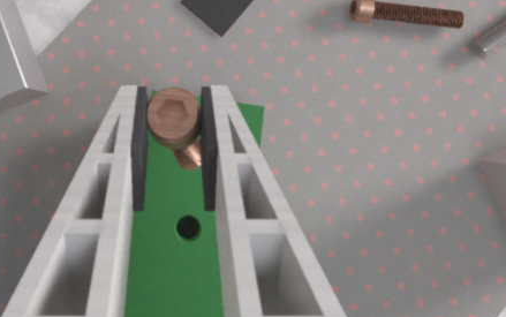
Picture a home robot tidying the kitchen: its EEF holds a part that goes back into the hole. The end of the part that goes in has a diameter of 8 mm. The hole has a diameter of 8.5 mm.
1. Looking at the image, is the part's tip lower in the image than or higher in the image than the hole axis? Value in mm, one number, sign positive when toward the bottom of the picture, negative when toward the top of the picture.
-27.0
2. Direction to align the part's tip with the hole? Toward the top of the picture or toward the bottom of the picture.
down
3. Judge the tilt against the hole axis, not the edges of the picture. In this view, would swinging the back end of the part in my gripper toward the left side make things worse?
Yes
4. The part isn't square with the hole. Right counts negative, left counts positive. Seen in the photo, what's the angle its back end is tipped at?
6.4°
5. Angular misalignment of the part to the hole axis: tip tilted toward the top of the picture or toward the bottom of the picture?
down
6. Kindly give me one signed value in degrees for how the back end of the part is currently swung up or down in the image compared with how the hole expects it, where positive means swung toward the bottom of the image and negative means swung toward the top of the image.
-15.3°
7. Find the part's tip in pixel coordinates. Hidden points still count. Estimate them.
(190, 157)
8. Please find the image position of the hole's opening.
(188, 228)
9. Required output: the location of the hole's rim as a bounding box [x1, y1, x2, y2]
[176, 216, 200, 241]
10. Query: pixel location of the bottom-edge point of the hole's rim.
(188, 241)
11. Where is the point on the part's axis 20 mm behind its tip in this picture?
(183, 141)
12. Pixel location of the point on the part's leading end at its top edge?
(190, 143)
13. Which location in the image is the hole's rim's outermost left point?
(176, 228)
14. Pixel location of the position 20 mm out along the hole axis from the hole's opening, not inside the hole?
(189, 241)
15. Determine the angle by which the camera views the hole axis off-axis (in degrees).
11.2
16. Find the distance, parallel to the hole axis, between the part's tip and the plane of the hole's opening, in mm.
Hard to tell when looking along the axis: about 23 to 43 mm. A side view would settle it.
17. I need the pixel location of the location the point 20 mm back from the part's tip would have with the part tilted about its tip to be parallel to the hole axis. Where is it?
(192, 162)
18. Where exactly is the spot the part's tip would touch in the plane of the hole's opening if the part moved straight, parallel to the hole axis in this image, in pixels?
(187, 149)
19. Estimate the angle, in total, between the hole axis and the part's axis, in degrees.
16.7
